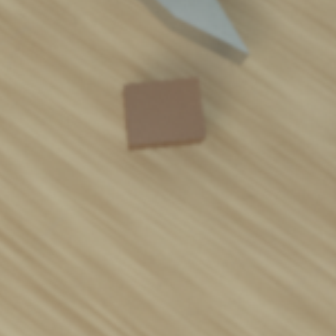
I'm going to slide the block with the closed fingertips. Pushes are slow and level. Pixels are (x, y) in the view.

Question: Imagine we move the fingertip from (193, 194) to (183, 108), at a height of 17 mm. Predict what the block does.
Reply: It slides, and turns counterclockwise by about 30° (seen from above).
